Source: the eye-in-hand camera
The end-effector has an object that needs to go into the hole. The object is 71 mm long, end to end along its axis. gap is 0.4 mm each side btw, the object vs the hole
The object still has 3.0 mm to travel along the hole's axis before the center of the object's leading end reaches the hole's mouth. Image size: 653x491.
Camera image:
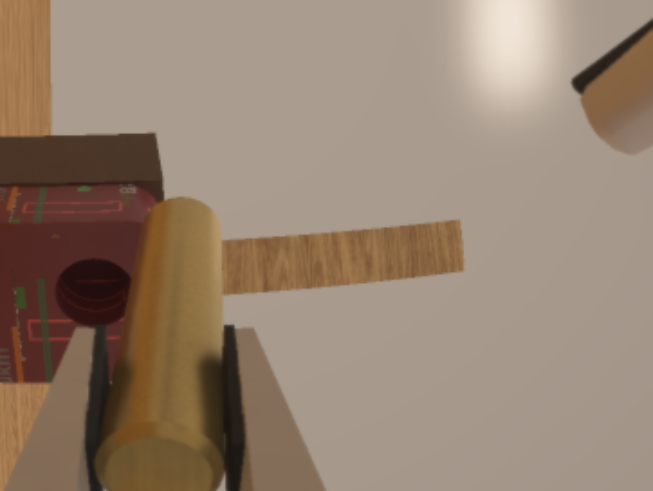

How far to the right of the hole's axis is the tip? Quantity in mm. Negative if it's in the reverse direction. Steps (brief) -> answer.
Tip at (181, 230), hole at (94, 293)
Gap along the axis ≈ 3.0 mm
Pushed straight in, it lands at (180, 224)
Its miss has a component of 90.6 px right
Scale that way ≈ 4.98 px/mm
Offset = 90.6 / 4.98 = 18.2 mm
Answer: 18.2
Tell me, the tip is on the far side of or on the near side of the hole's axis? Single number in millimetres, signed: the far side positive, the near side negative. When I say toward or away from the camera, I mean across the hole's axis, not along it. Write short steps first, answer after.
Tip at (181, 230), hole at (94, 293)
Gap along the axis ≈ 3.0 mm
Pushed straight in, it lands at (180, 224)
Its miss has a component of 63.6 px to the near side
Scale that way ≈ 4.35 px/mm
Offset = 63.6 / 4.35 = 14.6 mm
Answer: -14.6
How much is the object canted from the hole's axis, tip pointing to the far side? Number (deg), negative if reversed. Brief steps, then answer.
If it were straight, the object would be seen about 26° from end-on
It's seen about 25° from end-on
Its rear end leans 26 - 25 = 1° to the near side, so its tip points to the far side
Answer: 1
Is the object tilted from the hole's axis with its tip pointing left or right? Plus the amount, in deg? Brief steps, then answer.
Tip at (181, 230)
50 mm back along its center line: (168, 377)
If it were straight, that would be at (211, 378)
The difference has a component of 42.7 px left
At about 7.14 px/mm, that's 42.7 / 7.14 = 6.0 mm
Its rear end leans asin(6.0 / 50) = 7° that way, so its tip points right
Answer: Right, 7 degrees
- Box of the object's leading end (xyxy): [149, 201, 214, 258]
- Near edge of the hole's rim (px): (91, 258)
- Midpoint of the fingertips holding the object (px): (164, 359)
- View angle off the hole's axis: 30 degrees
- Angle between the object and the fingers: 13 degrees
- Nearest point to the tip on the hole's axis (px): (94, 300)
